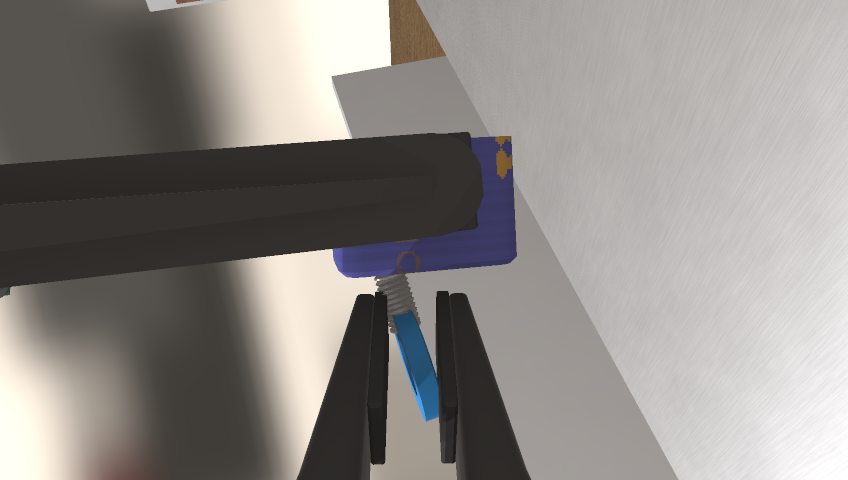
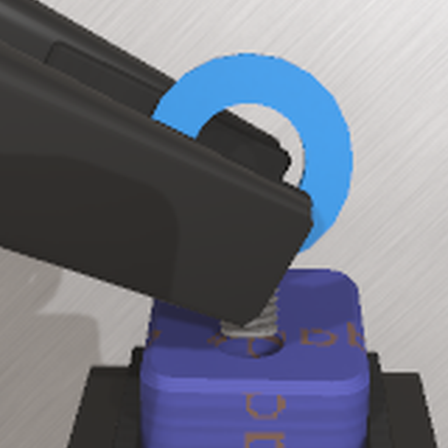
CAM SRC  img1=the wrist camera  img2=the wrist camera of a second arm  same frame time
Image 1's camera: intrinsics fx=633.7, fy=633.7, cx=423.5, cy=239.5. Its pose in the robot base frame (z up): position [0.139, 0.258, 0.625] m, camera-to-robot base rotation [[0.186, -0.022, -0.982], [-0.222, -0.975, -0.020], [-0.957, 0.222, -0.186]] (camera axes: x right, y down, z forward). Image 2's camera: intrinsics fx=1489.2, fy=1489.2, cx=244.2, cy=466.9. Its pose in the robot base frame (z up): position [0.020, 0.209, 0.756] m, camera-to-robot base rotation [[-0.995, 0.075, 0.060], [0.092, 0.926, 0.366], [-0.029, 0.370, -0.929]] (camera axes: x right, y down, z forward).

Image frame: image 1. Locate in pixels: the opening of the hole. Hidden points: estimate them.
[389, 266]

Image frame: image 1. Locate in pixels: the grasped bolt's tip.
[389, 273]

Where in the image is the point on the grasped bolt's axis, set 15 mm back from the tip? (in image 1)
[413, 352]

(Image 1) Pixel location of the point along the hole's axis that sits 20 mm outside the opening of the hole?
[396, 376]

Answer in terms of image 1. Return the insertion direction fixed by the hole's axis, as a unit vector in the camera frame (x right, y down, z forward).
[-0.06, -0.99, -0.10]

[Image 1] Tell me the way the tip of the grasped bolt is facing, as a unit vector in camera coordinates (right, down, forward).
[-0.29, -0.95, -0.11]

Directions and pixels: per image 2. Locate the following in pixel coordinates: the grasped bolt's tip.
[249, 332]

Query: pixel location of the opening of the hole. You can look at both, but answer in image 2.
[249, 342]

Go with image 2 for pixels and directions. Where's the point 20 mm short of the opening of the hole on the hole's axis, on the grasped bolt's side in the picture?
[253, 151]

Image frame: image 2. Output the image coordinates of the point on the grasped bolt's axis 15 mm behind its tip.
[247, 182]

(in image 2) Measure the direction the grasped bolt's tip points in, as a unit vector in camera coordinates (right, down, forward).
[0.01, 0.96, 0.29]

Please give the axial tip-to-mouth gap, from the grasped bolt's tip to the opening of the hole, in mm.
1

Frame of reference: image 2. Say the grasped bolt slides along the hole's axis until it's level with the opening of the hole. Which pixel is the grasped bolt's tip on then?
[248, 343]

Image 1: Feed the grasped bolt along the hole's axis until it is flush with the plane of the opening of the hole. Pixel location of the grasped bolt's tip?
[388, 266]

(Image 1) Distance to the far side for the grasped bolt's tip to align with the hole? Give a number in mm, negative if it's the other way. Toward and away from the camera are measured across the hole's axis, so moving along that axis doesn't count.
0

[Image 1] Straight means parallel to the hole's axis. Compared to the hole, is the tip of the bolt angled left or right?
Left.
